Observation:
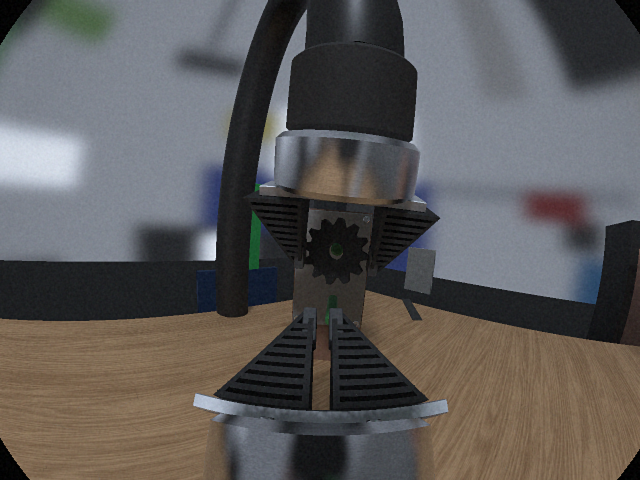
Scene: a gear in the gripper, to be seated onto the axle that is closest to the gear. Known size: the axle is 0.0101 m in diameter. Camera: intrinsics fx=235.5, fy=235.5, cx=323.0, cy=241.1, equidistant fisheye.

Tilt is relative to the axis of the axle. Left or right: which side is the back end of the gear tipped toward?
Left
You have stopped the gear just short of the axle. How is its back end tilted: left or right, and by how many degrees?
Left, 12°
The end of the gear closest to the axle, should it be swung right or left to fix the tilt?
It should be swung left.
